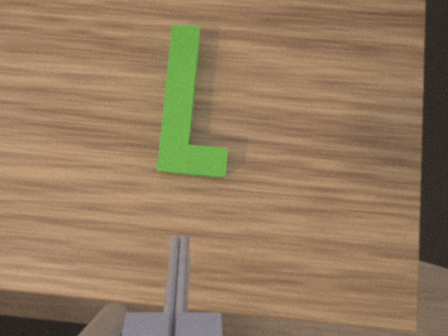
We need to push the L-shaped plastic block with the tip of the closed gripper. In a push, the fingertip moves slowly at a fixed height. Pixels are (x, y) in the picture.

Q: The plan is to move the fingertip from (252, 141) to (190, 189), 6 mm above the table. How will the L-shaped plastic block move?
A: It slides, and turns clockwise by about 20° (seen from above).
